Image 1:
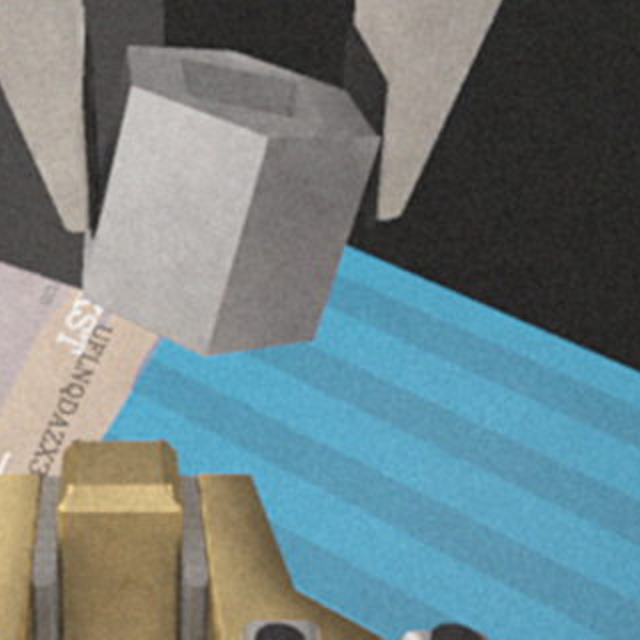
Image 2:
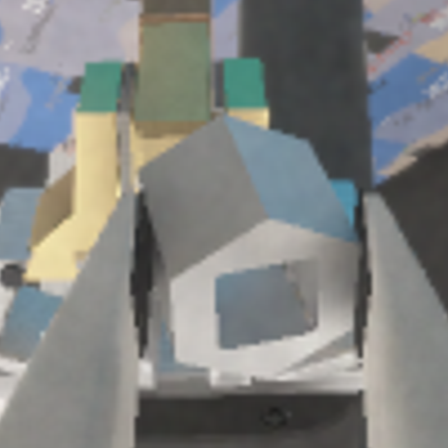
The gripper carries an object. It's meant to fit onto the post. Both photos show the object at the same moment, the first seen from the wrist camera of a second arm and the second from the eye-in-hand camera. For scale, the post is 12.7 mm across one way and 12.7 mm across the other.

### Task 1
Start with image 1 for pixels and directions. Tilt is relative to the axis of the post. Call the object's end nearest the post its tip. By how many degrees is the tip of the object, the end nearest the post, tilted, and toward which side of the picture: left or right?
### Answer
13° to the left
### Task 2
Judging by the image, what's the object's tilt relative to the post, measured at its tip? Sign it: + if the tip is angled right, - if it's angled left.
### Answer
-13°
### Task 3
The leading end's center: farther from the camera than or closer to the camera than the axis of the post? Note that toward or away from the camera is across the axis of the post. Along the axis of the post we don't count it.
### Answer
Farther
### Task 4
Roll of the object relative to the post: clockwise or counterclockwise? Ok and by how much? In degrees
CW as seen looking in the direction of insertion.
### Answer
Counterclockwise, 1 degree
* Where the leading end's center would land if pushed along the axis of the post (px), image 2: (221, 135)
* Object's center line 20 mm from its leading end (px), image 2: (262, 290)
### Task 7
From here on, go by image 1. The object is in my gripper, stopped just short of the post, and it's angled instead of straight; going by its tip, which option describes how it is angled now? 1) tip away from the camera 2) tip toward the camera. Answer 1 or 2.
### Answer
1
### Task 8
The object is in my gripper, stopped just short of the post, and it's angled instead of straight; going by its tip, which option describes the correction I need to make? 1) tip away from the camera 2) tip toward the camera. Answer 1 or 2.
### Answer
2
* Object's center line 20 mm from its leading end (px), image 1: (241, 114)
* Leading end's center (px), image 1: (193, 288)
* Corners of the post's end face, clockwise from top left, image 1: (72, 437), (167, 437), (171, 488), (68, 488)
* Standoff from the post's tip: 18 mm
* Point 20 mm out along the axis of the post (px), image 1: (120, 283)
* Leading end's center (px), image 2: (223, 194)
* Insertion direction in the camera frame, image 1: [0.00, 0.97, 0.24]
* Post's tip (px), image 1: (120, 461)
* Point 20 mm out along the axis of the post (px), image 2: (168, 232)
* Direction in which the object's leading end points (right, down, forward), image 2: [-0.26, -0.63, 0.73]
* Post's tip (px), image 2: (171, 163)
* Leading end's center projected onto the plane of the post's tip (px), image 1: (190, 440)
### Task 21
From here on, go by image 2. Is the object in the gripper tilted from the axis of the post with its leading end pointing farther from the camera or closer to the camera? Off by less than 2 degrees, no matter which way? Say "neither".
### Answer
Closer
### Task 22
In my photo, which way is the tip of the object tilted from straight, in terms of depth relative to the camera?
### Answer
Toward the camera
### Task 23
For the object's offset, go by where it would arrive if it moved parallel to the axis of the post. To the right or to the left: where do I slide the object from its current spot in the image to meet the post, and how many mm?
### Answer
To the left, 8 mm
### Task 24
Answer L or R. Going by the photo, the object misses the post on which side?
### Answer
R
